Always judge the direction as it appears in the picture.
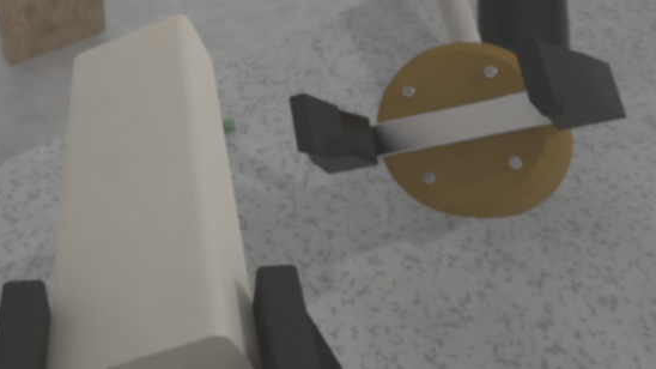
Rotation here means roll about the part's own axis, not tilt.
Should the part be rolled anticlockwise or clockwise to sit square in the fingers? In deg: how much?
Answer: clockwise, 24.2 degrees
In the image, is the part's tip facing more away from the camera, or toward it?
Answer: away
